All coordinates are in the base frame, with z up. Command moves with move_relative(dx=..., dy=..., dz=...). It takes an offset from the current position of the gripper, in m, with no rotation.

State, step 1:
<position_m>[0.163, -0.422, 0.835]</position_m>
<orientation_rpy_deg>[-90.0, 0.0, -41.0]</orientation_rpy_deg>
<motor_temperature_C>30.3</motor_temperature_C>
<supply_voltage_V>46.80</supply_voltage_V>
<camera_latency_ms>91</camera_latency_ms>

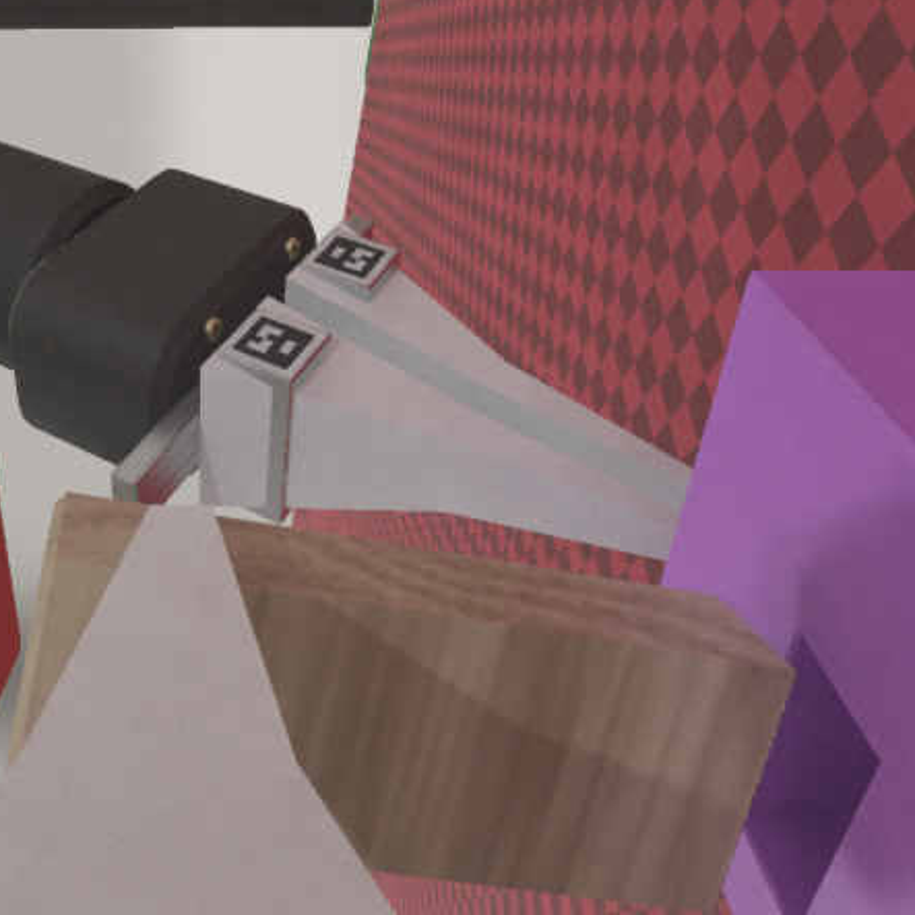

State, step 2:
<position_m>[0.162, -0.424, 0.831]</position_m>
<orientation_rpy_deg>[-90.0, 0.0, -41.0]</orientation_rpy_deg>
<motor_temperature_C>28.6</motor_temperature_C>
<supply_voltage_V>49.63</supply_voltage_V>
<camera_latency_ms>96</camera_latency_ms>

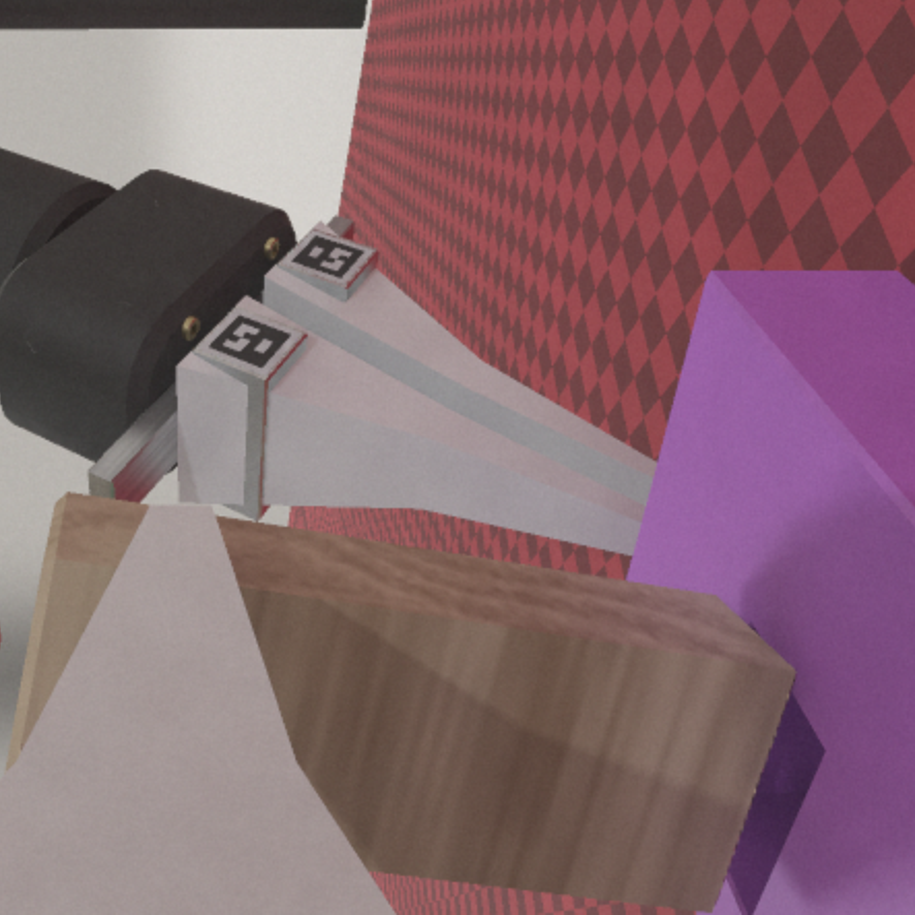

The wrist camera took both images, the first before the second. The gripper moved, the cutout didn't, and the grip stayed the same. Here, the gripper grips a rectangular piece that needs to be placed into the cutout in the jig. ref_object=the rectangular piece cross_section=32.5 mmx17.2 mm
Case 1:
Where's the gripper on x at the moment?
0.162

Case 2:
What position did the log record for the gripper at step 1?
[0.163, -0.422, 0.835]

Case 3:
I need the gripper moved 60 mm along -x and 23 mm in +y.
move_relative(dx=-0.060, dy=0.023, dz=0.000)
